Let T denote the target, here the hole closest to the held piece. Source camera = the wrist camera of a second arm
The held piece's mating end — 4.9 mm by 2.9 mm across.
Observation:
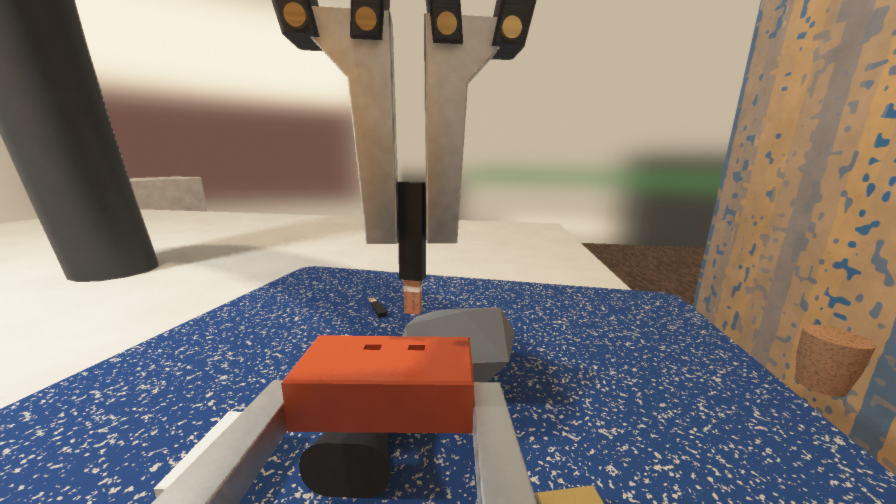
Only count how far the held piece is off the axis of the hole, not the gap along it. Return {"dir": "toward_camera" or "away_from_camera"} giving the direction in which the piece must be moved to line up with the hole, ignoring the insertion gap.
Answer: {"dir": "toward_camera"}
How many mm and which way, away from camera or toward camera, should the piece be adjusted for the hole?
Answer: 2.9 mm toward the camera.
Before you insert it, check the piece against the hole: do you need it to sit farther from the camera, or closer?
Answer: Closer
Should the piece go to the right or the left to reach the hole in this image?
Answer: The right
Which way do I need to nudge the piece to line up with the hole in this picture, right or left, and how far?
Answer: Right, 0.8 mm
